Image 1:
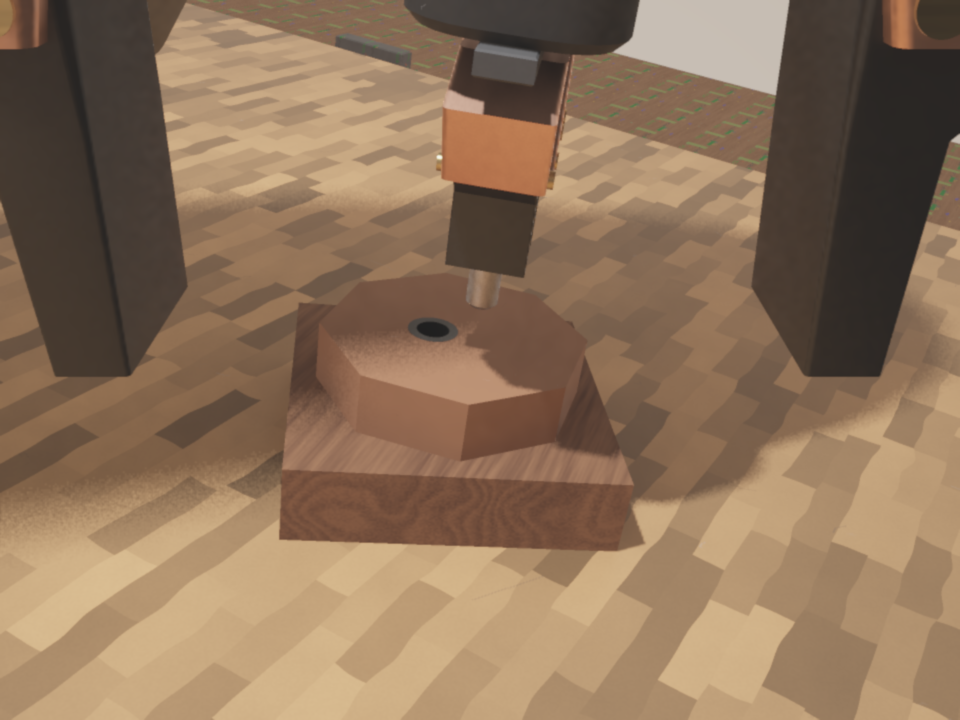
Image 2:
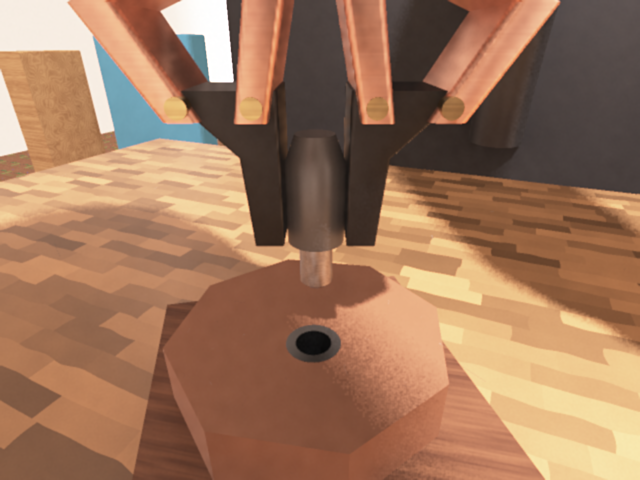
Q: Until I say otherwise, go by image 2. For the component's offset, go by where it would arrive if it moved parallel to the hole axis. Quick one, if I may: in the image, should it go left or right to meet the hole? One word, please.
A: left
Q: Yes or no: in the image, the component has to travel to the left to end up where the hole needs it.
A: Yes
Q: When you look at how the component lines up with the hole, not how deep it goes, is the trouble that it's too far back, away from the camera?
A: Yes
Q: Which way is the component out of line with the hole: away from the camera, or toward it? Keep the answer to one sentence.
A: It is out of line away from the camera.
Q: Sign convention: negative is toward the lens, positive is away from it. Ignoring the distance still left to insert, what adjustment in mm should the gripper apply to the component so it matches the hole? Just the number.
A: -12.9
